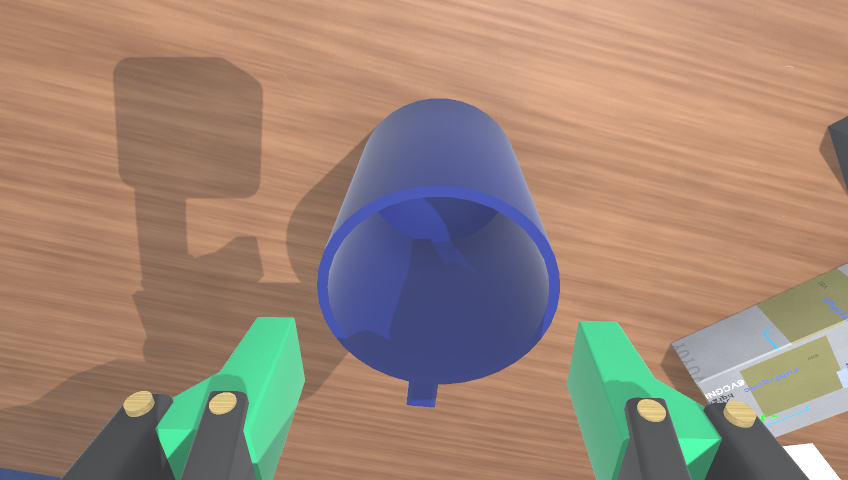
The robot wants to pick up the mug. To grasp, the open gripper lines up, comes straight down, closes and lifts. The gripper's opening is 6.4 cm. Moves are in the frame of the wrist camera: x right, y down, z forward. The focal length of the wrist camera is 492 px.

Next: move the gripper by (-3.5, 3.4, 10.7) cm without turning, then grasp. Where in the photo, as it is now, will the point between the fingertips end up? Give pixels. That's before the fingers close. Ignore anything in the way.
(352, 372)

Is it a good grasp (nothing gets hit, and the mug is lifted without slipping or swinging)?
No.

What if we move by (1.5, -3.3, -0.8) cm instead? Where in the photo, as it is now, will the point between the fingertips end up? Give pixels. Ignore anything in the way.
(506, 210)

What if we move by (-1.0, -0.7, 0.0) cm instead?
(392, 324)

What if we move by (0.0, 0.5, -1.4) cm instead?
(436, 392)
